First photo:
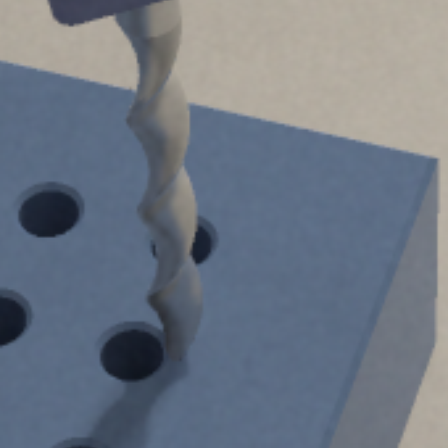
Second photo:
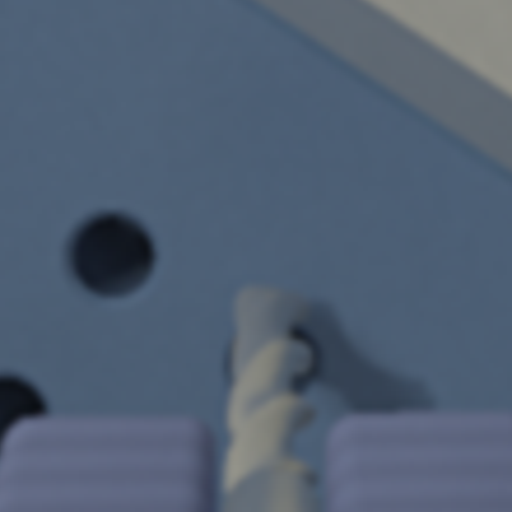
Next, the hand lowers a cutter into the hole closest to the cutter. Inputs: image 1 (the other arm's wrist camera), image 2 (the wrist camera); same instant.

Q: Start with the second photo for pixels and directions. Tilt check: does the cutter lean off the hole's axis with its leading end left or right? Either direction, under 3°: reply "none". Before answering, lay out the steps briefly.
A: Leading end at [272, 304]
30 mm back along its center line: [271, 473]
If it were straight, that would be at [216, 474]
The difference has a component of 54.8 px right
At about 23.17 px/mm, that's 54.8 / 23.17 = 2.4 mm
Its back end leans asin(2.4 / 30) = 5° that way, so its leading end points left
Answer: Left

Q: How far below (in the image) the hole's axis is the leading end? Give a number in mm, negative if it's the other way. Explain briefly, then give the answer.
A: Leading end at [272, 304], hole at [274, 366]
Gap along the axis ≈ 0.3 mm
Pushed straight in, it lands at [273, 303]
Its miss has a component of 63.0 px toward the top of the picture
Scale that way ≈ 18.75 px/mm
Offset = 63.0 / 18.75 = 3.4 mm
Answer: -3.4
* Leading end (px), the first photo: [177, 337]
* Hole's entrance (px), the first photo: [131, 351]
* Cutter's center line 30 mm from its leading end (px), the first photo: [153, 73]
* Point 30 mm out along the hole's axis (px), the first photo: [90, 60]
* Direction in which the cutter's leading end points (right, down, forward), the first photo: [-0.01, 0.56, 0.83]
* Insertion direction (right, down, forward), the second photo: [0.01, 0.00, 1.00]
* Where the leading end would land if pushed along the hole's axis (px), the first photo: [177, 339]

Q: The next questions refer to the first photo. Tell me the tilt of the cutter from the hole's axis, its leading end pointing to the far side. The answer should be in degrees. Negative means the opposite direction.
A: 4

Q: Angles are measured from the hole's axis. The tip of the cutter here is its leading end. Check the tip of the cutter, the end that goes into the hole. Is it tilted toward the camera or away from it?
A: Away from it

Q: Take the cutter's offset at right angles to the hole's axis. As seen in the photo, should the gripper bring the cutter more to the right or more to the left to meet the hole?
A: It should bring it more to the left.

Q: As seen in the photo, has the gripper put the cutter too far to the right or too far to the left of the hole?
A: It has put it too far to the right.
